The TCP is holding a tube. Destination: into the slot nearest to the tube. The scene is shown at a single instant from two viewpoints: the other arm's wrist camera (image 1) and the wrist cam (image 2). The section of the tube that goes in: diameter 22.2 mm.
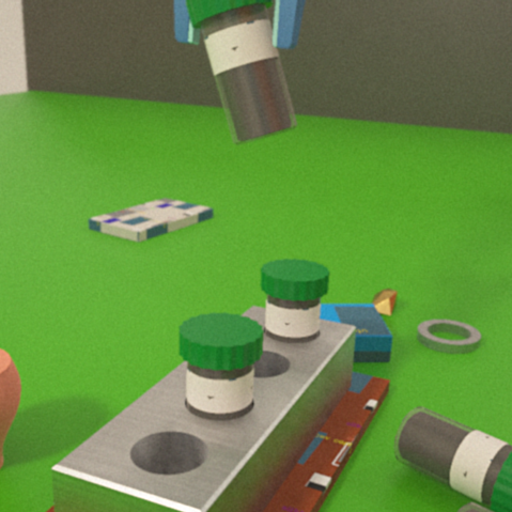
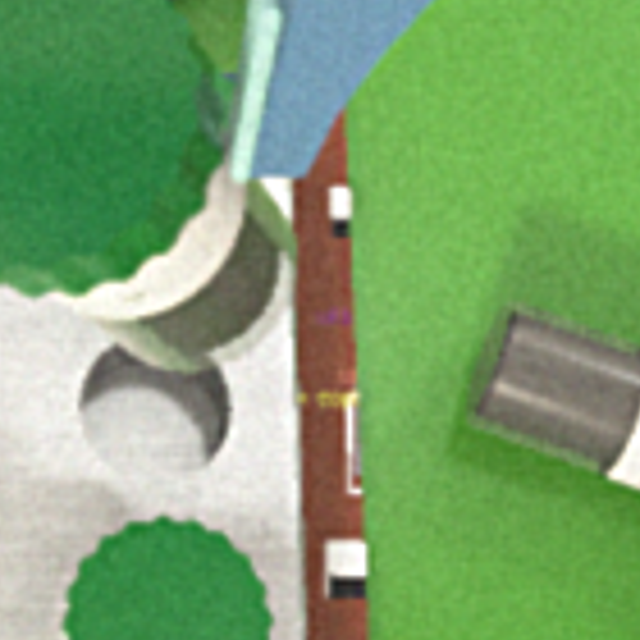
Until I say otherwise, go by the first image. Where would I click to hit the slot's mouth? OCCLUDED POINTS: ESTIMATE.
(259, 363)

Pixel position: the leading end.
(266, 137)

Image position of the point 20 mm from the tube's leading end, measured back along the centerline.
(249, 77)

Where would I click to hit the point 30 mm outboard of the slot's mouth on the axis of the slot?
(262, 289)

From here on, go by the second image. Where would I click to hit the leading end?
(196, 270)

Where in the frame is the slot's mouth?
(155, 406)

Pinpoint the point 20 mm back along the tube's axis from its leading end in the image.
(140, 213)

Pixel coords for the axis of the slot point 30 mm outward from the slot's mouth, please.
(167, 364)

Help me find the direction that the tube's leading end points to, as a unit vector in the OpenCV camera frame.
[0.34, 0.33, 0.88]

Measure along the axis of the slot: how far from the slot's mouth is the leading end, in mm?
85 mm

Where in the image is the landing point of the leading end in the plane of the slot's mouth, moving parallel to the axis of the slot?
(153, 419)

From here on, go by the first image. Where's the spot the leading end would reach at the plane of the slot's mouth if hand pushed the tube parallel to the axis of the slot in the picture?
(256, 365)

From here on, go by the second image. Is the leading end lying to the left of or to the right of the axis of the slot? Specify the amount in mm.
0 mm

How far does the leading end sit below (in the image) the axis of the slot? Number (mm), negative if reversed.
2

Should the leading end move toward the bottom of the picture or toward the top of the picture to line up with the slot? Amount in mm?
2 mm up

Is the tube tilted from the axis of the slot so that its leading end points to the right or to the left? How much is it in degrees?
20 degrees right

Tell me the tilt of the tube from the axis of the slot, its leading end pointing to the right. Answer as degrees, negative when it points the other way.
20

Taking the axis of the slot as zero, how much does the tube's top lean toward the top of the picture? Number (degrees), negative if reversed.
1

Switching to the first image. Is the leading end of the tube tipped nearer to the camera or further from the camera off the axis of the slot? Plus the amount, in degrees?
9 degrees nearer

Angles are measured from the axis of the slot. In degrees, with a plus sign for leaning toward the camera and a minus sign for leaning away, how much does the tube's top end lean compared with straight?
-9°
